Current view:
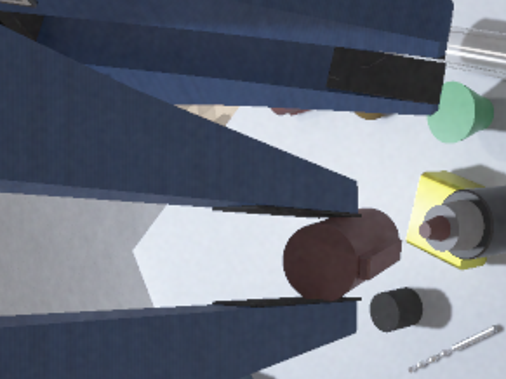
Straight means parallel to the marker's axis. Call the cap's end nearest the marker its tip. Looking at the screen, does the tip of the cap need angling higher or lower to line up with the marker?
Lower
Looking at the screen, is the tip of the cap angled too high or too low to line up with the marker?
Too high
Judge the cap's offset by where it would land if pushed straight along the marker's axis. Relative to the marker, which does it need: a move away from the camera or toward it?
toward
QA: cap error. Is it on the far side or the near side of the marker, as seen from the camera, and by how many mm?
Far side, 5.5 mm
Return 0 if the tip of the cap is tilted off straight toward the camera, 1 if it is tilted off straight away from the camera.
1
